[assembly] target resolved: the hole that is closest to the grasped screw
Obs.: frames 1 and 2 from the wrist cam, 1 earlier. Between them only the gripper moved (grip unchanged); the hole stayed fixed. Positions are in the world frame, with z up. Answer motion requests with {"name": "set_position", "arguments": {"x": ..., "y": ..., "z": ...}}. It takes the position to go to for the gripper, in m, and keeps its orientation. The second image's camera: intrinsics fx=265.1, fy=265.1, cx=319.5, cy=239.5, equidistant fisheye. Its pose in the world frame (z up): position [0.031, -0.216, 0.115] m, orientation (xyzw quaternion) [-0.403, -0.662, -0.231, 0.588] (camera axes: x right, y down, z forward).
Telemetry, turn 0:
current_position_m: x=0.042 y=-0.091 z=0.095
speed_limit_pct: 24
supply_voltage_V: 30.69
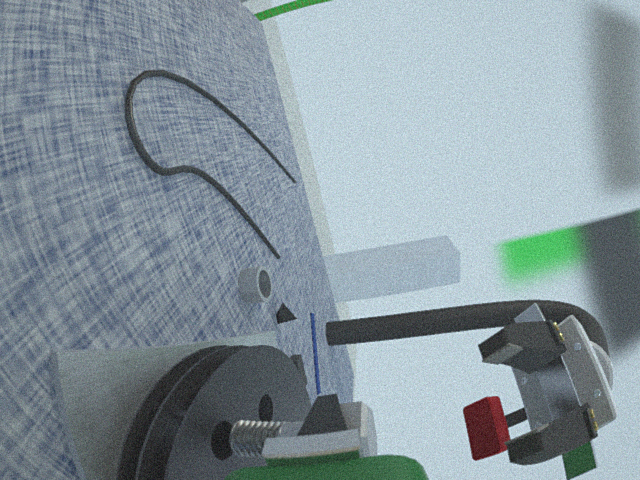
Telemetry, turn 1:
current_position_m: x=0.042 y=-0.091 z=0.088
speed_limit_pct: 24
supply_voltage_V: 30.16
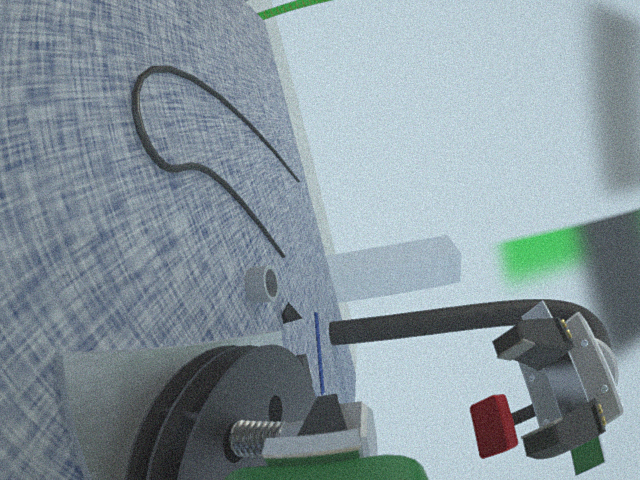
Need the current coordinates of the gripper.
x=0.042 y=-0.091 z=0.088
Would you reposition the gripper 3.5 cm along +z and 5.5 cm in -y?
{"name": "set_position", "arguments": {"x": 0.042, "y": -0.146, "z": 0.123}}
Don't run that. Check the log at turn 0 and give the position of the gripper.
x=0.042 y=-0.091 z=0.095
